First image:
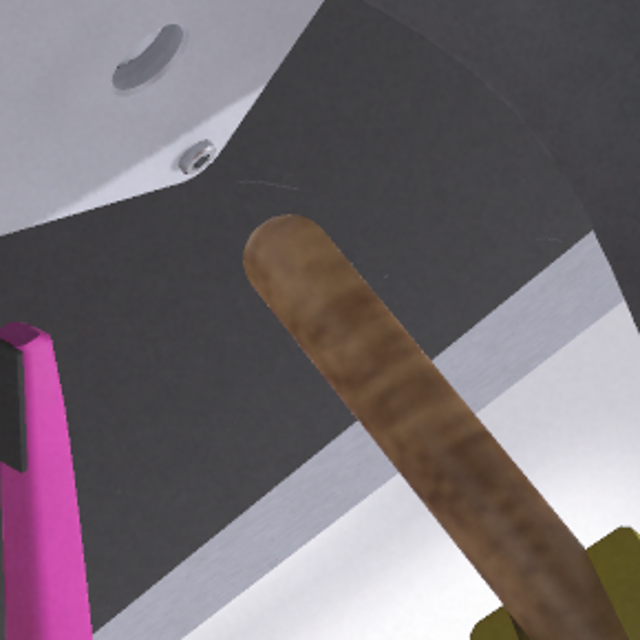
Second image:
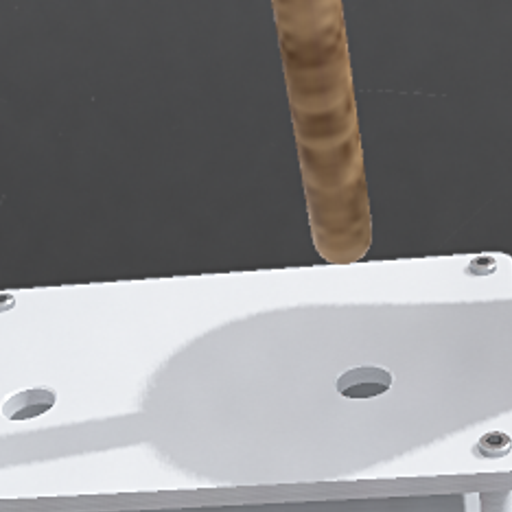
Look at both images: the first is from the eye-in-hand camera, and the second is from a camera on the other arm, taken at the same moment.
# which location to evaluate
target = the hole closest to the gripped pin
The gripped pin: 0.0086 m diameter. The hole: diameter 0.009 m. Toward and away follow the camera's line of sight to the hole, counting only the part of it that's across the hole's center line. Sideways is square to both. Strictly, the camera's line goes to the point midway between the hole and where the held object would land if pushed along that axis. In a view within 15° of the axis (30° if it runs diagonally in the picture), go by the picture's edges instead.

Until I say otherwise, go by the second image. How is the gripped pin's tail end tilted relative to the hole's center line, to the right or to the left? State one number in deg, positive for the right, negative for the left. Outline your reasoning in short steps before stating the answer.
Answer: Tip at [346, 260]
30 mm back along its center line: [314, 48]
If it were straight, that would be at [321, 49]
The difference has a component of 7.3 px to the left
At about 7.81 px/mm, that's 7.3 / 7.81 = 0.9 mm
Its tail end leans asin(0.9 / 30) = 2° that way, so its tip points to the right
Answer: -2

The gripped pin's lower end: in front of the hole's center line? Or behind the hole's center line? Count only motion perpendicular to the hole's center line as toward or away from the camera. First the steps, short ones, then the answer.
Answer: The second image: tip at [346, 260], hole at [363, 380]
The first image: tip at [262, 227], hole at [150, 60]
Let g be the gap along the axis, d the offset away from the second image's camera, and s the offset to the right in the second image
s ≈ -0.5 mm
In the second image it looks 17.3 mm out along the axis: 0.83 g + 0.56 d = 17.3
In the first image it looks 20.4 mm out along the axis: 0.9 g - 0.31 d + 0.32 s = 20.4
Solving: g = 22.2 mm, d = -2.0 mm
Answer: in front

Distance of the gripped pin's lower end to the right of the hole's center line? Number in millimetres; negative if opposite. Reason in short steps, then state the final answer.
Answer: Tip at [346, 260], hole at [363, 380]
Gap along the axis ≈ 22.3 mm
Pushed straight in, it lands at [361, 387]
Its miss has a component of 2.9 px to the left
Scale that way ≈ 6.33 px/mm
Offset = 2.9 / 6.33 = 0.5 mm
Answer: -0.5
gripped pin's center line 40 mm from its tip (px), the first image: [514, 540]
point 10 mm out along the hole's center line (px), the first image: [204, 127]
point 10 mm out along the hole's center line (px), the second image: [357, 325]
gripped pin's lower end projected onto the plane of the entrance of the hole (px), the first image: [139, 75]

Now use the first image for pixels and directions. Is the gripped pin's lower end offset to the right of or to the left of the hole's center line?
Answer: left
